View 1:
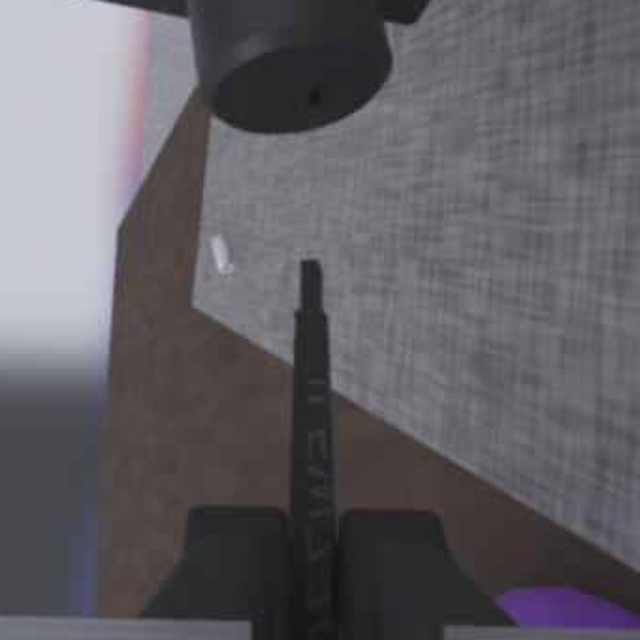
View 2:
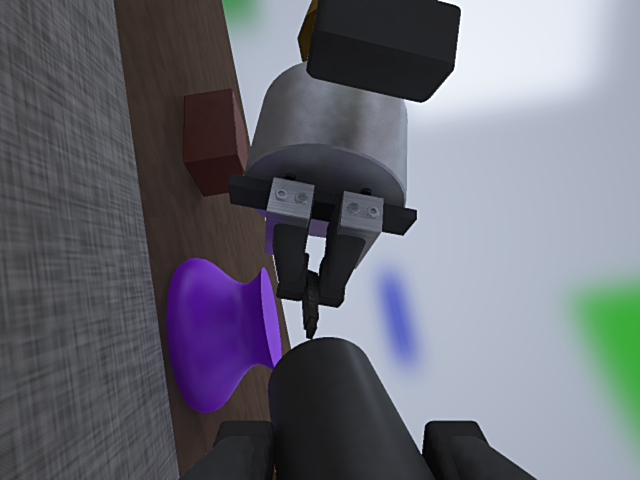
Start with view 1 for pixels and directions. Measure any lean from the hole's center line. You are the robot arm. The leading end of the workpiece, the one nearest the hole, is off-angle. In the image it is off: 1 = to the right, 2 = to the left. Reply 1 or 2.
1

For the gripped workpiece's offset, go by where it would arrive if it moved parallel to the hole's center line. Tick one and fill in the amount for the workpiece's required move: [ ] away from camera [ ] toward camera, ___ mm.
Away from camera, 2.0 mm

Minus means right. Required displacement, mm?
-5.0 mm
